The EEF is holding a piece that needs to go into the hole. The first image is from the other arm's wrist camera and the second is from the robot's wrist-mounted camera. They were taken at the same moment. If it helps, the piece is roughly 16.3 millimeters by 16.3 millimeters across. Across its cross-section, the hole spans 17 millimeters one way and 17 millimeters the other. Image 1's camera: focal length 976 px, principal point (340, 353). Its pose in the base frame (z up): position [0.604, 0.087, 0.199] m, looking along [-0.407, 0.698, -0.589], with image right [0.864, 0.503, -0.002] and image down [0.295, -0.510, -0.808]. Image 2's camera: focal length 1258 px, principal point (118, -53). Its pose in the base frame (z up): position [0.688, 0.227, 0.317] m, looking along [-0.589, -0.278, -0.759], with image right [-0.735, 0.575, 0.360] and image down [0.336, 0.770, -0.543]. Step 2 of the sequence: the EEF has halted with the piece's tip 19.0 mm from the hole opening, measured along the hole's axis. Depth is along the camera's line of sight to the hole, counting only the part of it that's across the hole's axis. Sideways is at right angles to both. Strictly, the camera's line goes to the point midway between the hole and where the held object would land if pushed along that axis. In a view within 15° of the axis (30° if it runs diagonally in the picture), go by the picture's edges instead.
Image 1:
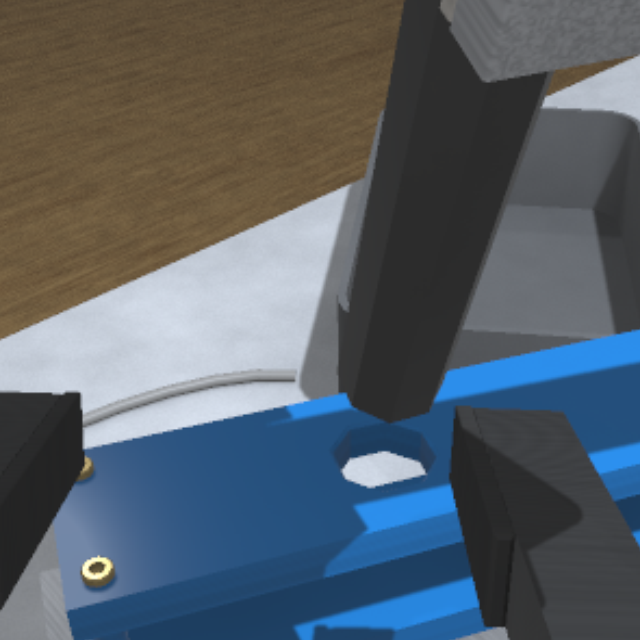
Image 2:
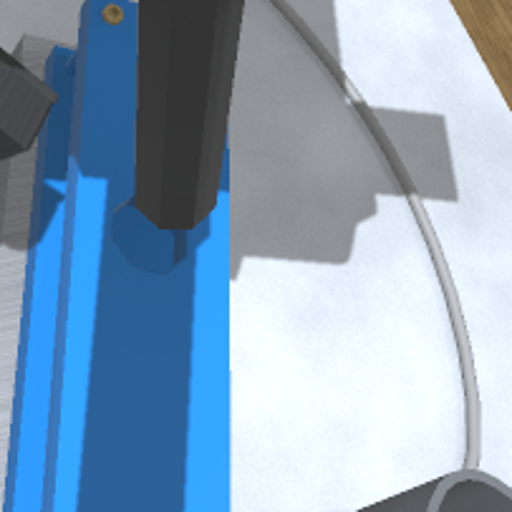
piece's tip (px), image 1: (390, 376)
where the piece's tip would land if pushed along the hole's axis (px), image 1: (387, 462)
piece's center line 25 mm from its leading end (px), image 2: (179, 130)
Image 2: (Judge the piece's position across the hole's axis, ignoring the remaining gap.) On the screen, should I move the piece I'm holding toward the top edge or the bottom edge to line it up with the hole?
bottom
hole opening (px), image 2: (151, 231)
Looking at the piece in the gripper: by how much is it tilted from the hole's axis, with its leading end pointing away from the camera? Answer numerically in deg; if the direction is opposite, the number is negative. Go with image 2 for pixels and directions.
13
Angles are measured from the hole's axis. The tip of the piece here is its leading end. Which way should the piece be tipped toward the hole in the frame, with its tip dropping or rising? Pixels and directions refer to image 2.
rising
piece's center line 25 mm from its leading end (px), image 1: (415, 283)
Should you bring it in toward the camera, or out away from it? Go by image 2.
Out away from it
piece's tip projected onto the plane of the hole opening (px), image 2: (139, 226)
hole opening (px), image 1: (384, 452)
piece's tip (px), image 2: (174, 191)
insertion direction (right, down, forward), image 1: [0.00, 0.81, 0.59]
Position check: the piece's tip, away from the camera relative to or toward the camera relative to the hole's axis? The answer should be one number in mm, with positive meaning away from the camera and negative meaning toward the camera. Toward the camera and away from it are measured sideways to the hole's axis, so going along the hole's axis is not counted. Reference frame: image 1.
-2.6
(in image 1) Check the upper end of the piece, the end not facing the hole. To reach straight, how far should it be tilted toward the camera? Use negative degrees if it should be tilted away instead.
-20°
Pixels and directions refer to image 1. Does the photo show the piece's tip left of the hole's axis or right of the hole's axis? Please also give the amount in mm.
right, 0.5 mm
